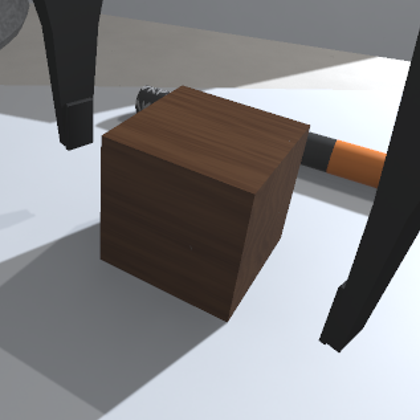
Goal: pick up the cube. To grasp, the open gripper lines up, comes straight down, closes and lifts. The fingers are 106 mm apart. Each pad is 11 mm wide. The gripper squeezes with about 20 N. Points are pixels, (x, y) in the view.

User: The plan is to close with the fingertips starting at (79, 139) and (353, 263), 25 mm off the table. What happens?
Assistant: It's held firmly, and lifts cleanly.
